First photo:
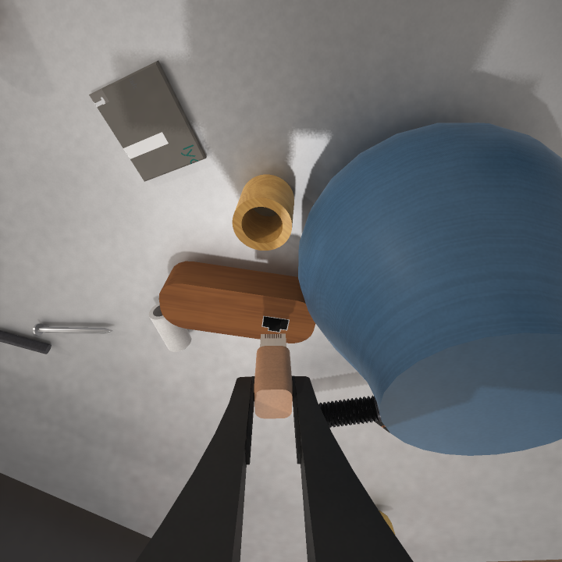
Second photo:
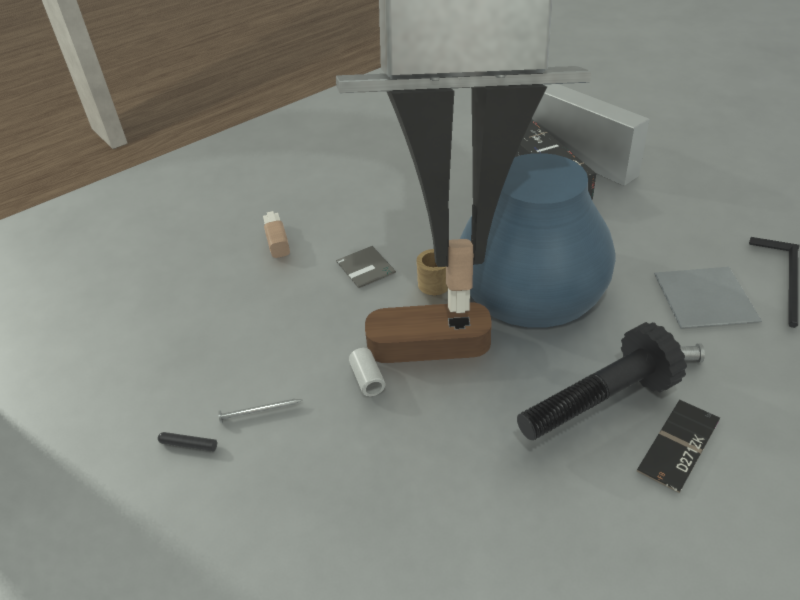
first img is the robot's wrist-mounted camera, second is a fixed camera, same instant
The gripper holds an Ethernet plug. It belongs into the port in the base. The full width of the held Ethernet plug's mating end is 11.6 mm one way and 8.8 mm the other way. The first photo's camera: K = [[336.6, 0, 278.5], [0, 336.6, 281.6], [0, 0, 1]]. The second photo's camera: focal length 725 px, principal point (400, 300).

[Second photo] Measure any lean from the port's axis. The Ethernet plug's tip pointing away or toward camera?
toward

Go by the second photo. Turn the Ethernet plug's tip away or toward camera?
away

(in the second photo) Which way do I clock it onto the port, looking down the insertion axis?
Clockwise

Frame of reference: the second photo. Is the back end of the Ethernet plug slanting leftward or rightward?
It slants rightward.

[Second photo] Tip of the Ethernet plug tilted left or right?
Left
